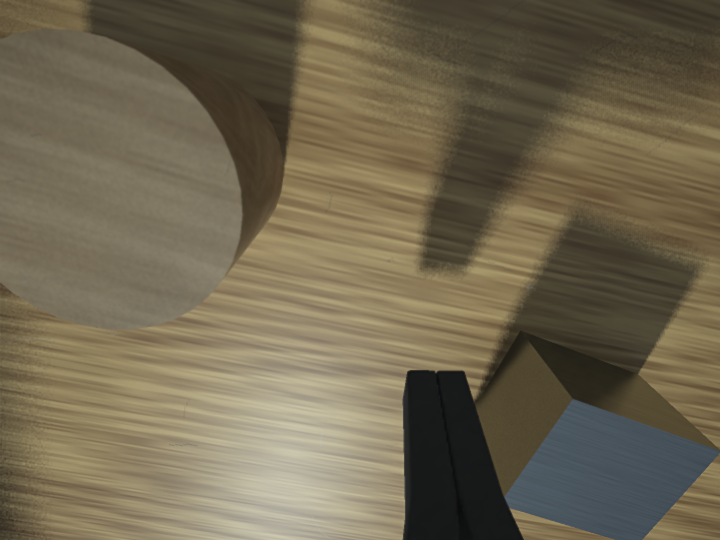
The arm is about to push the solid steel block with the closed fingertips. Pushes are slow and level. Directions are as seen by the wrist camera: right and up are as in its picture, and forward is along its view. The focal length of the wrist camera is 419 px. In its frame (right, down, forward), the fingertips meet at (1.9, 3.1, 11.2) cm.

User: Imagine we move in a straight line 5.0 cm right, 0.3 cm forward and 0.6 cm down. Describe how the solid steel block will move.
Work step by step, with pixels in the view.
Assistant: The push goes from (432, 386) to (610, 405).
In the view, it goes mostly right.
The center of mass is at (575, 432). Projected to the push's height, it's at (592, 457).
The push's line passes above the center of mass.
Pushing right, above the center of mass, turns it clockwise.
Answer: It slides, and turns clockwise by about 30° (seen from above).
